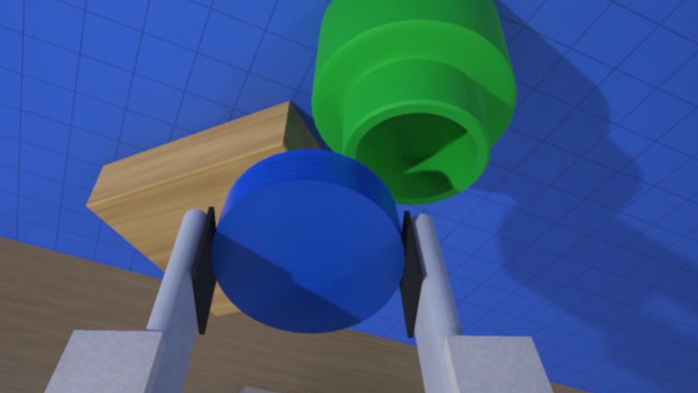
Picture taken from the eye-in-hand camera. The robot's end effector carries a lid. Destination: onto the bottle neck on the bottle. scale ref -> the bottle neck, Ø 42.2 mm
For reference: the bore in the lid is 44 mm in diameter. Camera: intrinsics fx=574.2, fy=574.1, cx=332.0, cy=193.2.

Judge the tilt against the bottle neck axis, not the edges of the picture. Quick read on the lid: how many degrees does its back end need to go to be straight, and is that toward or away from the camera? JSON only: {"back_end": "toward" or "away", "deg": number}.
{"back_end": "away", "deg": 17}
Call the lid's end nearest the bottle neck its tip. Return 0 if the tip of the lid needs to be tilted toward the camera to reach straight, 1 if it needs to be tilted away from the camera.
0
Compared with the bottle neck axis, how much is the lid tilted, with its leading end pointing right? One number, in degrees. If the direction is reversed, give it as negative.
-3
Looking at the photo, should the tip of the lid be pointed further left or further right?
It should be pointed further right.
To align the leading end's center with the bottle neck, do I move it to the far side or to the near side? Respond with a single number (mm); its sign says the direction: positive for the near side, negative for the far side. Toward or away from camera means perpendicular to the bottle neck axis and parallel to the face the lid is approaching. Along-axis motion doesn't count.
7.3
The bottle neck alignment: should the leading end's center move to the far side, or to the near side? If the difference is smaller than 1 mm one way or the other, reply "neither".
Near side
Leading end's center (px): [310, 227]
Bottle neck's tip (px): [415, 159]
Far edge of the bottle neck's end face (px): [409, 205]
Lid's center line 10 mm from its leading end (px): [309, 249]
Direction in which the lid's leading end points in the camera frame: [0.01, -0.52, 0.85]
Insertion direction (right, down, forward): [0.05, -0.75, 0.66]
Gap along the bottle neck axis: 19.9 mm
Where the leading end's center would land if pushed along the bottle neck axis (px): [315, 174]
